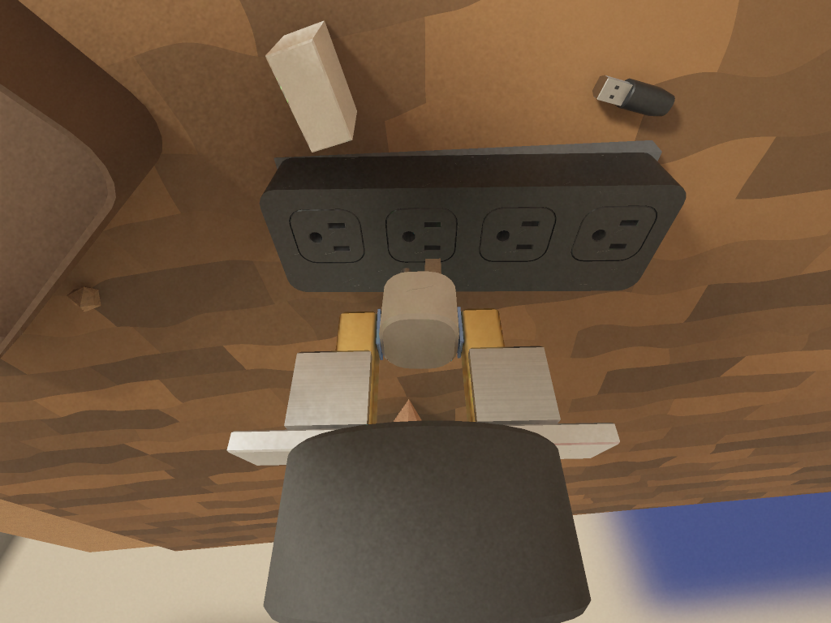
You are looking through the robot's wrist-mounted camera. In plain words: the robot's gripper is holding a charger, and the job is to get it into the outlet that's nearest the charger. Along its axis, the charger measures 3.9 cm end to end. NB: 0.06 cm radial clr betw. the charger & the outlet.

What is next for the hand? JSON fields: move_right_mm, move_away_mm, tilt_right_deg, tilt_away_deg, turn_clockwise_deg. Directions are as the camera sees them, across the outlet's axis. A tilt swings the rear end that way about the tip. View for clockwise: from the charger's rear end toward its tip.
{"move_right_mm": 0.3, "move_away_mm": -0.4, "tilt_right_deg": 0, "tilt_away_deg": 0, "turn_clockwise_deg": 0}

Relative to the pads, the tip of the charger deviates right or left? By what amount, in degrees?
right, 2°

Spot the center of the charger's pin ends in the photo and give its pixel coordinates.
(420, 271)

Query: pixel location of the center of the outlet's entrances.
(421, 237)

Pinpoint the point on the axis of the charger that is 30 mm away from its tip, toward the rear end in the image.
(419, 325)

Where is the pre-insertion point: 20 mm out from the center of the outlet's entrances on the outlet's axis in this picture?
(421, 264)

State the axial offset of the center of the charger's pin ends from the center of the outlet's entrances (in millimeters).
23.7 mm

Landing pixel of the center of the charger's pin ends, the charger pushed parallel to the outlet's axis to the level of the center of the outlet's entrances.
(420, 237)

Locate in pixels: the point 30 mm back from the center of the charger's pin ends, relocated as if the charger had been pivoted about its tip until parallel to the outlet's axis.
(419, 325)
